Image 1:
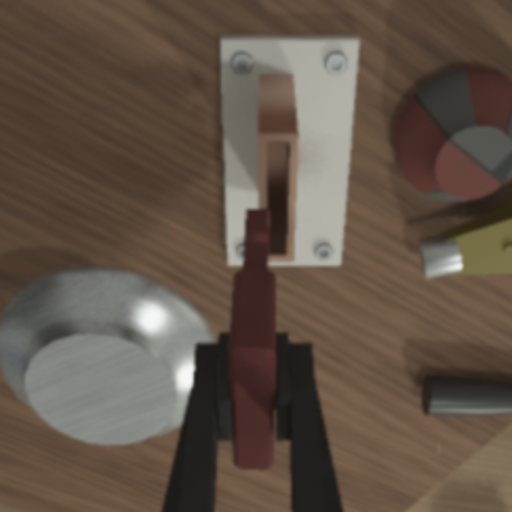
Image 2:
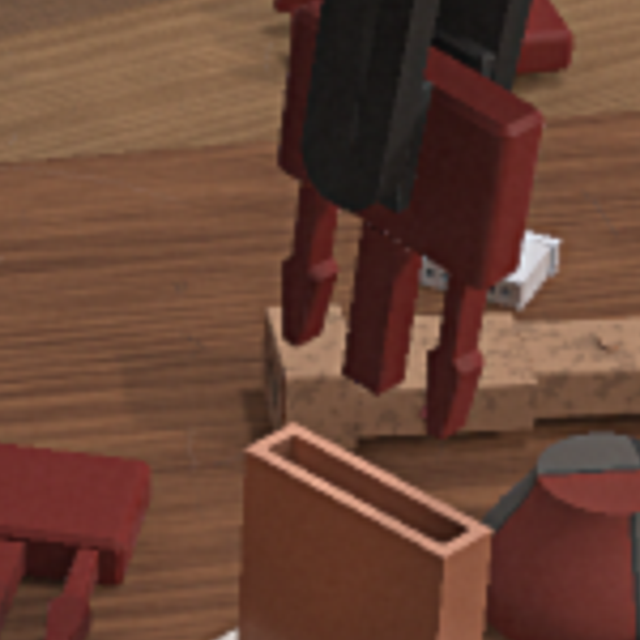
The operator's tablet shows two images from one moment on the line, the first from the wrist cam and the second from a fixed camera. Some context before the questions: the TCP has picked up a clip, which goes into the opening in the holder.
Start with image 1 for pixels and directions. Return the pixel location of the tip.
(257, 259)
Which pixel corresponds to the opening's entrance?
(277, 202)
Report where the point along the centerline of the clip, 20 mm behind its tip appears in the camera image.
(255, 321)
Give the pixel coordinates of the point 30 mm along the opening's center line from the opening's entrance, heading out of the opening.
(279, 273)
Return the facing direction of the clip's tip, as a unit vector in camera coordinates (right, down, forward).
[0.02, -0.74, 0.68]
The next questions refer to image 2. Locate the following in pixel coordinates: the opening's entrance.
(367, 488)
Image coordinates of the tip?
(372, 380)
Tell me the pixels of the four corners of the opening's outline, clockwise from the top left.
(265, 449), (294, 433), (472, 529), (443, 546)
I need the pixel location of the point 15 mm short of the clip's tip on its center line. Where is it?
(387, 278)
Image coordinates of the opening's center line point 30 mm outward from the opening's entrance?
(381, 279)
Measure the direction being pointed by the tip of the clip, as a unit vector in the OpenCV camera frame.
[-0.12, 0.76, 0.64]
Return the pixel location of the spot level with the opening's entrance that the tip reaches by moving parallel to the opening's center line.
(363, 514)
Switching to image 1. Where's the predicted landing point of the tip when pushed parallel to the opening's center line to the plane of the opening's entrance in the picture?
(257, 215)
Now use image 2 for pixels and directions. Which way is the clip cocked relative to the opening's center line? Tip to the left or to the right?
left
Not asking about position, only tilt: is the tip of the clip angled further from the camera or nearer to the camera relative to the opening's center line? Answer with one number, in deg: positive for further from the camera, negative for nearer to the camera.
4
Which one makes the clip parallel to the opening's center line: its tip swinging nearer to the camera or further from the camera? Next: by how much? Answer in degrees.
4° nearer
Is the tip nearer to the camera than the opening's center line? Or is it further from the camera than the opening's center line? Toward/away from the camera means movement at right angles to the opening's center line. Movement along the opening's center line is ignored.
nearer
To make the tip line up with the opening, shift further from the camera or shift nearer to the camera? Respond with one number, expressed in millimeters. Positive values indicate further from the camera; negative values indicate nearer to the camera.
5.8
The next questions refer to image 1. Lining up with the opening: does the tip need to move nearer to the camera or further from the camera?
nearer
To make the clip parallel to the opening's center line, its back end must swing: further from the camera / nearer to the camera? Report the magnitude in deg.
5° nearer
